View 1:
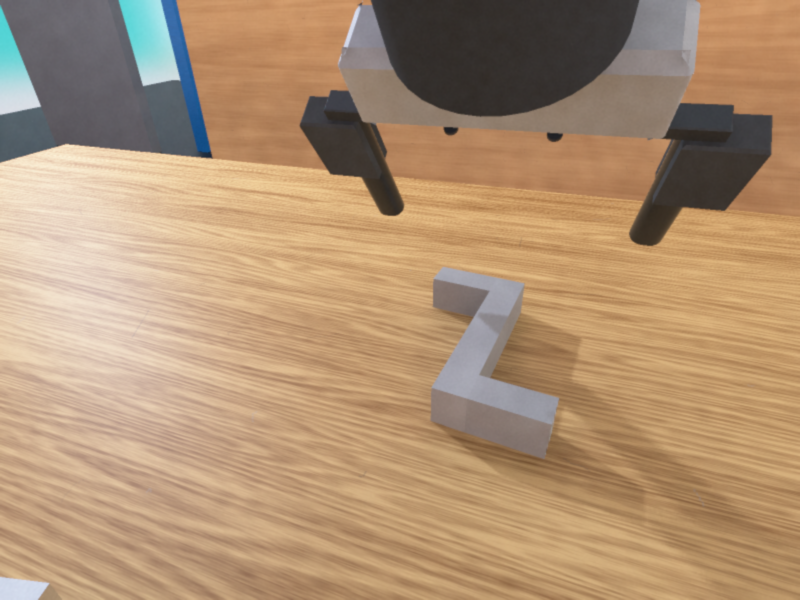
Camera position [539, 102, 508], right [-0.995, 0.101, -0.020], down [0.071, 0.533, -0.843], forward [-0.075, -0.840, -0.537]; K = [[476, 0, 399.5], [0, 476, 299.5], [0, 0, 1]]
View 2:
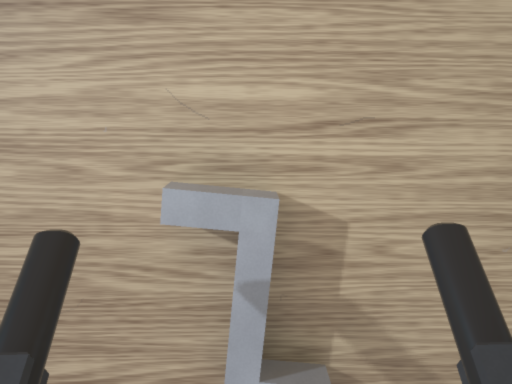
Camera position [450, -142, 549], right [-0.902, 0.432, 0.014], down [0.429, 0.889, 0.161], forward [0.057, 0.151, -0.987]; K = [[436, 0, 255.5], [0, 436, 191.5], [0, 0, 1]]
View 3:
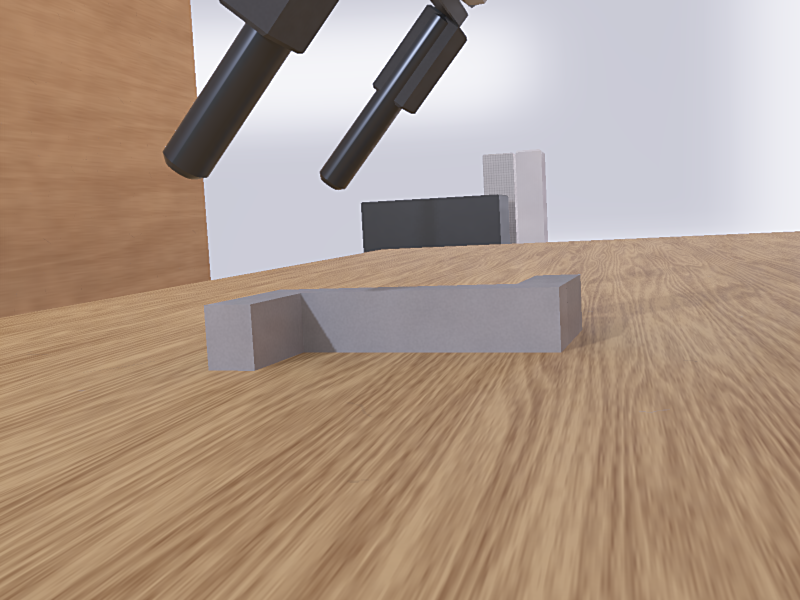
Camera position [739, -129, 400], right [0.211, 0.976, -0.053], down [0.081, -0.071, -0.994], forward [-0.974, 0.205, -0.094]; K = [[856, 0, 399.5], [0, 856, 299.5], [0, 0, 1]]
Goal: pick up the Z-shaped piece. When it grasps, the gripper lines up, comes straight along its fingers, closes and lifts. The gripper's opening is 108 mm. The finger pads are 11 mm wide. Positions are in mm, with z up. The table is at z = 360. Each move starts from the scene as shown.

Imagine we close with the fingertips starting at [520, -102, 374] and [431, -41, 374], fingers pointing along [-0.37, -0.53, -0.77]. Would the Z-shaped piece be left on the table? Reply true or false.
false

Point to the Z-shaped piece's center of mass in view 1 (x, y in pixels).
[483, 343]

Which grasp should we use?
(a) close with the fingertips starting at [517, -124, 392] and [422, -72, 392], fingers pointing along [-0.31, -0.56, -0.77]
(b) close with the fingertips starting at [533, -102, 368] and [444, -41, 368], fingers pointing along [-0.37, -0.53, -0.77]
(b)

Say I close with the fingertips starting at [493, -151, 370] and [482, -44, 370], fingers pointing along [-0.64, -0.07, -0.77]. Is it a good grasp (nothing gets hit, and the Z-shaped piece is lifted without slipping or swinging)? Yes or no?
No

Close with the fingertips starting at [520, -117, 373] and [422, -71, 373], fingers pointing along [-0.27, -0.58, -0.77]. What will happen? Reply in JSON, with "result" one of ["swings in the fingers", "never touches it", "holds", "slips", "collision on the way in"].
{"result": "holds"}

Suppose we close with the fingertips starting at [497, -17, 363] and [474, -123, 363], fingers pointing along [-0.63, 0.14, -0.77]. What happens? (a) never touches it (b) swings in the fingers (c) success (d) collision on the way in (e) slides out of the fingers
d

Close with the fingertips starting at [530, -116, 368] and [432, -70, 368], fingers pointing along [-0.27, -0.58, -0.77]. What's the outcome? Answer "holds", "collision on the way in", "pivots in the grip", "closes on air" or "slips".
holds

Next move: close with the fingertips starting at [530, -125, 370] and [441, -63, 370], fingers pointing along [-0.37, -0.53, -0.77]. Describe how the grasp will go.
It's held firmly, and lifts cleanly.

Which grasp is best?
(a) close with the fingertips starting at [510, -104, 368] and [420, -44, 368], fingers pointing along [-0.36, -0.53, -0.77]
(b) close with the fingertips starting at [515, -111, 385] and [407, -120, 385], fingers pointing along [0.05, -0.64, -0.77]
(a)
